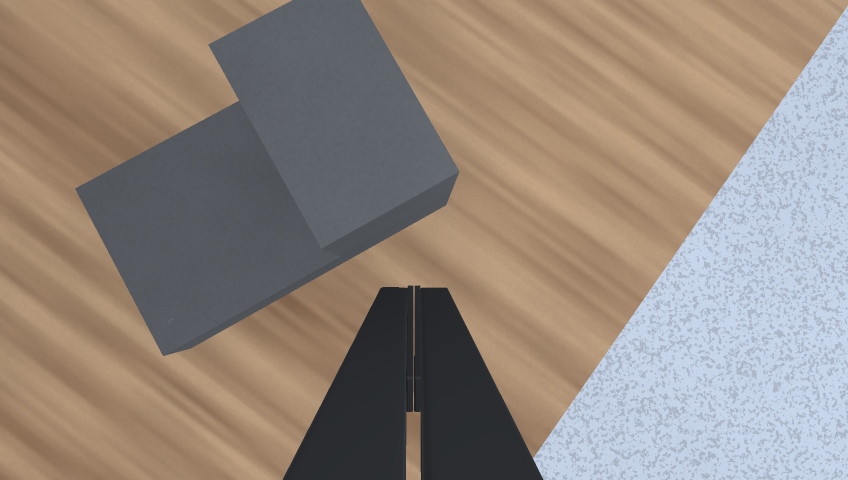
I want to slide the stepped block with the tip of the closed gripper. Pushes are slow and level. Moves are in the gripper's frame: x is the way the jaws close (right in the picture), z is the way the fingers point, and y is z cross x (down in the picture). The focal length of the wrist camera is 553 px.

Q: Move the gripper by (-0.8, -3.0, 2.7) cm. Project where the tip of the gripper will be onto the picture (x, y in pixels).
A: (383, 148)

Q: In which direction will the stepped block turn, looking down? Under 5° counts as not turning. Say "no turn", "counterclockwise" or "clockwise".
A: counterclockwise

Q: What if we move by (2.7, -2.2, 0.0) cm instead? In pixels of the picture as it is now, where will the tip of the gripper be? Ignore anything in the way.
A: (530, 236)
